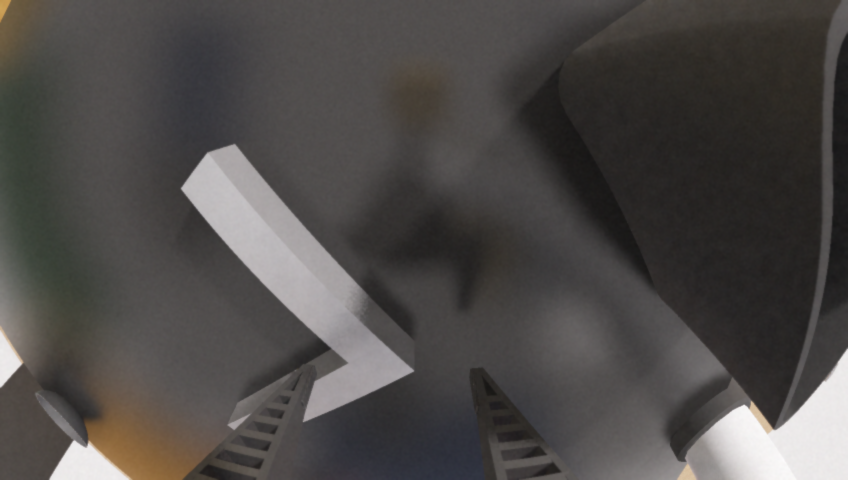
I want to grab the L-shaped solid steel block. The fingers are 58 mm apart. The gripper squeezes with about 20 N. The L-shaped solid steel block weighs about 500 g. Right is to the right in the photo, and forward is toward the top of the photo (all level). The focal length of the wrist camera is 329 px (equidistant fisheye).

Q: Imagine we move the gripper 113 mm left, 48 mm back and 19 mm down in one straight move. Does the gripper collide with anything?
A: Yes

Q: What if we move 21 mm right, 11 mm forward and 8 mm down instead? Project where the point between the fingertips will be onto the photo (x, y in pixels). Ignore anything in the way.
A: (447, 338)

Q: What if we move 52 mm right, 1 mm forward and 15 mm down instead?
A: (520, 341)
